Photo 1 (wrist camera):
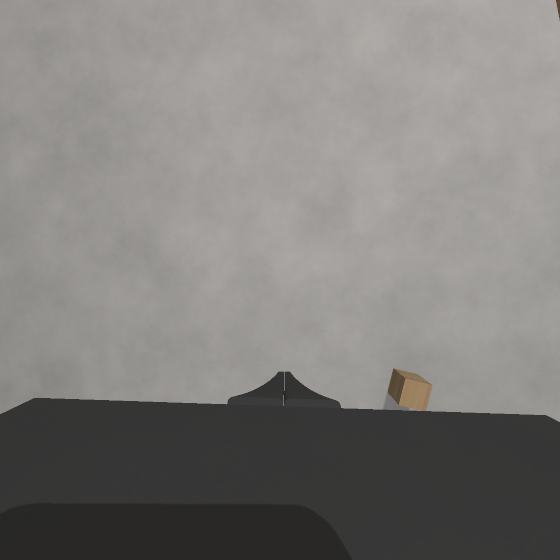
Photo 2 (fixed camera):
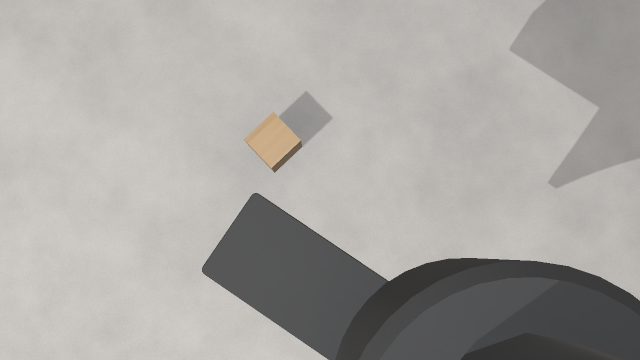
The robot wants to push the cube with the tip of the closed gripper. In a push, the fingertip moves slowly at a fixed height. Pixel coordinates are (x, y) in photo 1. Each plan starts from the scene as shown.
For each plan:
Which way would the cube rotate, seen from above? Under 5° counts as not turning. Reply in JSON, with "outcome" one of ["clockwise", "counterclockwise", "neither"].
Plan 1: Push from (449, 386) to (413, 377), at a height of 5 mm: {"outcome": "counterclockwise"}
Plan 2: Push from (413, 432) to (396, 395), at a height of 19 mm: {"outcome": "clockwise"}
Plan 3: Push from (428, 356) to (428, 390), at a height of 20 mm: {"outcome": "clockwise"}
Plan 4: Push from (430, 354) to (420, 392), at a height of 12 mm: {"outcome": "clockwise"}
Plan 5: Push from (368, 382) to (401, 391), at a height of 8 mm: {"outcome": "counterclockwise"}
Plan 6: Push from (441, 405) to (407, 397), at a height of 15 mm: {"outcome": "clockwise"}
